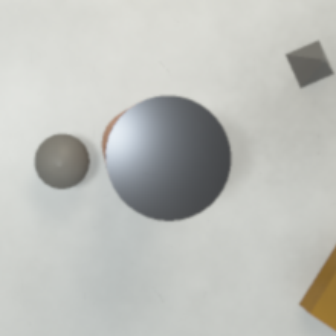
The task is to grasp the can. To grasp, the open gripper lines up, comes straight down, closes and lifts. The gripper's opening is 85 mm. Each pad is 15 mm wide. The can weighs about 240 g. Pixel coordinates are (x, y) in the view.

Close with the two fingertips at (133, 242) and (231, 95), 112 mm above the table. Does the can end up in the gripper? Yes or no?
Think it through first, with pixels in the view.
Way in: clear.
The fingers overlap it by 22 mm from their tips.
Width at the pads: 51 mm
Once gripped, the pads press on it about 10° from head-on.
Weight: about 240 g
Center of mass: (147, 148), 13 mm horizontally from the middle of where it's gripped
The pads can hold that.
Answer: Yes
